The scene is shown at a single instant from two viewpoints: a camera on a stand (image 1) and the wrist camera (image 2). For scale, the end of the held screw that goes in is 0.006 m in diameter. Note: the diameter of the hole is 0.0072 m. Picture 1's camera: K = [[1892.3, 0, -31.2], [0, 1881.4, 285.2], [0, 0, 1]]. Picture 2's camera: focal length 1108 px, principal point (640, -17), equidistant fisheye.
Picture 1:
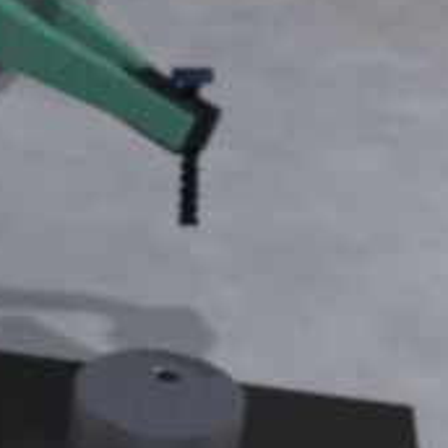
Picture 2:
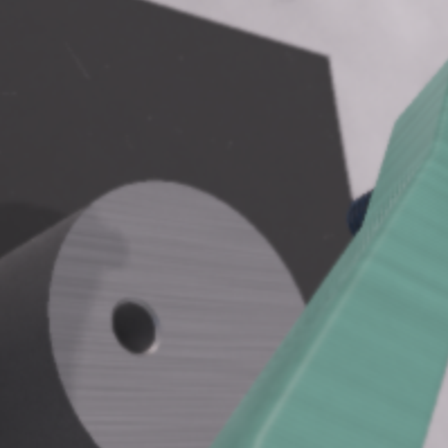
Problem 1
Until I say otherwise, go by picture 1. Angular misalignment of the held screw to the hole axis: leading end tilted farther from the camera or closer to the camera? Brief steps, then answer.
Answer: If it were straight, the held screw would be seen about 65° from end-on
It's seen about 84° from end-on
Its back end leans 84 - 65 = 19° farther from the camera, so its leading end points closer to the camera
=> Closer
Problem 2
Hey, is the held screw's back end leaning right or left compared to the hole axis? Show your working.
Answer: Leading end at (187, 225)
30 mm back along its center line: (191, 115)
If it were straight, that would be at (202, 124)
The difference has a component of 12.4 px left
At about 3.76 px/mm, that's 12.4 / 3.76 = 3.3 mm
Its back end leans asin(3.3 / 30) = 6° that way, so its leading end points right
=> Left
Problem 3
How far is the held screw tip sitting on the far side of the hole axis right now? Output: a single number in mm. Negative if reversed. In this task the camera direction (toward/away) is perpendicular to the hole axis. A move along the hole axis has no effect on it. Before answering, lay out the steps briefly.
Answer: Picture 1: leading end at (187, 225), hole at (167, 374)
Picture 2: leading end at (369, 222), hole at (136, 326)
Let g be the gap along the axis, d the offset away from picture 1's camera, and s the offset to the right in picture 1
s ≈ -0.2 mm
In picture 1 it looks 41.2 mm out along the axis: 0.87 g + 0.5 d = 41.2
In picture 2 it looks 27.8 mm out along the axis: 0.6 g - 0.74 d + 0.32 s = 27.8
Solving: g = 47.1 mm, d = 0.5 mm
=> 0.5
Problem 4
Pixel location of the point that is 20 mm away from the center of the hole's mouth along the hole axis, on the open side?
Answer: (176, 313)
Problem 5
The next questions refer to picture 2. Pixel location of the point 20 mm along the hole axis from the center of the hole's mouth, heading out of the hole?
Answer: (223, 288)
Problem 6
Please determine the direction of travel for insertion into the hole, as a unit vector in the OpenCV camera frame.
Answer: [-0.82, 0.43, 0.37]
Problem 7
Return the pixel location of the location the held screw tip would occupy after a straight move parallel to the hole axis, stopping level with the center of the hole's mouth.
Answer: (133, 327)
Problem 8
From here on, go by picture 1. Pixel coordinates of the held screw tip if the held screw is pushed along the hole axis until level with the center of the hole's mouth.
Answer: (166, 373)
